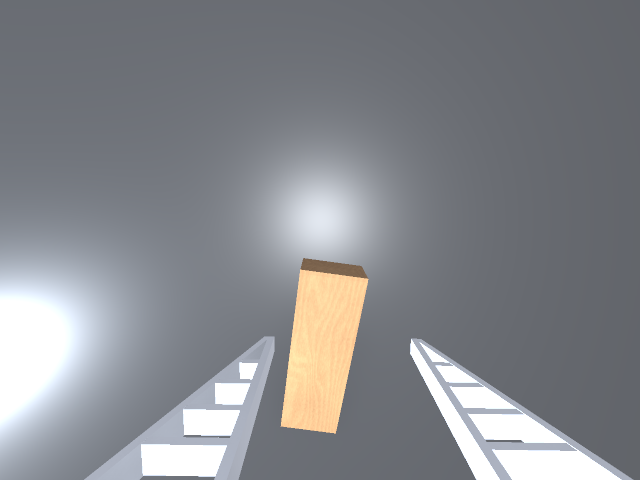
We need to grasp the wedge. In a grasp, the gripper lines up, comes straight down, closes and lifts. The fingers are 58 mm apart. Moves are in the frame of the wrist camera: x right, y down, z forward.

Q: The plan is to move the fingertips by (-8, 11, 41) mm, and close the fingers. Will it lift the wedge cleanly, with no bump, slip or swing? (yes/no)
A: no

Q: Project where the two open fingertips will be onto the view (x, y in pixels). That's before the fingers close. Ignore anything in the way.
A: (269, 342) and (375, 343)
